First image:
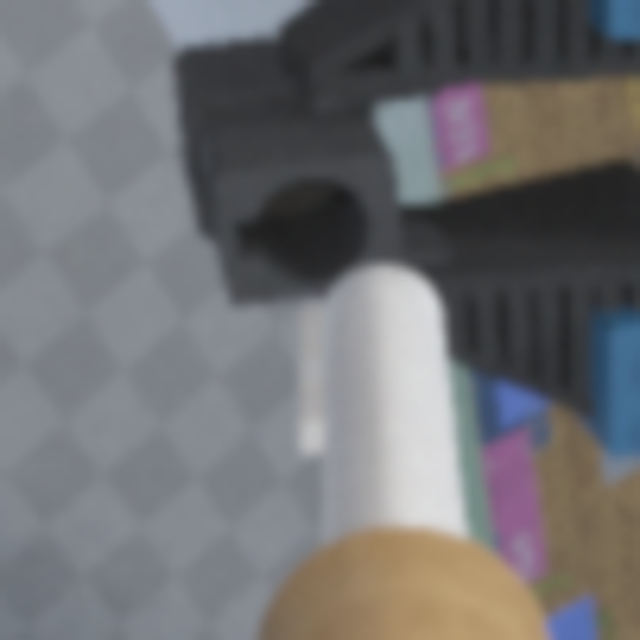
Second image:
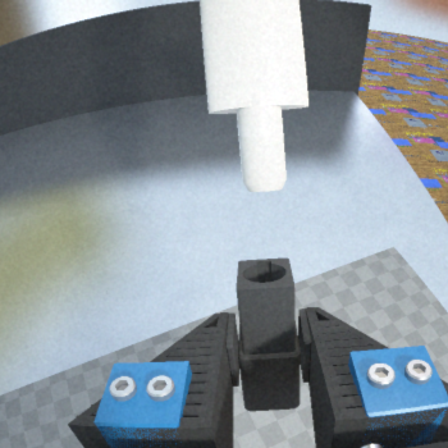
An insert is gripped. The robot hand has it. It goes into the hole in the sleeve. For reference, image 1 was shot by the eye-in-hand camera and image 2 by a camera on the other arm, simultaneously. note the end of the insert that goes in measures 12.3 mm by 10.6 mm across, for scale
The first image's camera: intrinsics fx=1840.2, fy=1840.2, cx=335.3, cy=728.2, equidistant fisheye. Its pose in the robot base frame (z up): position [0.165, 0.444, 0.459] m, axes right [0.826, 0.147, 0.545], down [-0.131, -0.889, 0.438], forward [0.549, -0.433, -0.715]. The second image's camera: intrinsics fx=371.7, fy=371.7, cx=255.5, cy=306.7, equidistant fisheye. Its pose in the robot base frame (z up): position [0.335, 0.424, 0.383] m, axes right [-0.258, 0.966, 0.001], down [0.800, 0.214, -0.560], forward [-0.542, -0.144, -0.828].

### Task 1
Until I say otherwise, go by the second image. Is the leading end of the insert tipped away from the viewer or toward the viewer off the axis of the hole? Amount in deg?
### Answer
Toward, 8°

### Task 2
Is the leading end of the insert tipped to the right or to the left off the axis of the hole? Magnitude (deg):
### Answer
Right, 1°

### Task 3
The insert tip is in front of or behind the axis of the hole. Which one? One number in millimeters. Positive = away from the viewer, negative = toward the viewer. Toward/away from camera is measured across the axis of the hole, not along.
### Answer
-3.1

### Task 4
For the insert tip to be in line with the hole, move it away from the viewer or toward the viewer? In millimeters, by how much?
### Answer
Away, 3.1 mm

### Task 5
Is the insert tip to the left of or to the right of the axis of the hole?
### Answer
Right
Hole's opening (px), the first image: (311, 231)
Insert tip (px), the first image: (380, 309)
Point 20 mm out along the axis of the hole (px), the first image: (341, 309)
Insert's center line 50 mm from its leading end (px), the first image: (399, 625)
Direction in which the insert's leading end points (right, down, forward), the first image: [-0.01, -0.62, 0.78]
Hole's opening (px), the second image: (264, 272)
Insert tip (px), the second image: (265, 189)
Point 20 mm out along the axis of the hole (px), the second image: (260, 202)
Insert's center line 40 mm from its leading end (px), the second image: (252, 33)
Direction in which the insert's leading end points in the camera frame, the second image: [0.08, 0.92, 0.39]
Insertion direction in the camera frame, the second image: [0.07, 0.85, 0.52]
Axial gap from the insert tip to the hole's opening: 24.0 mm
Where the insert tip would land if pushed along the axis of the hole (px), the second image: (270, 277)
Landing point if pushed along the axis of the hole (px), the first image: (340, 215)
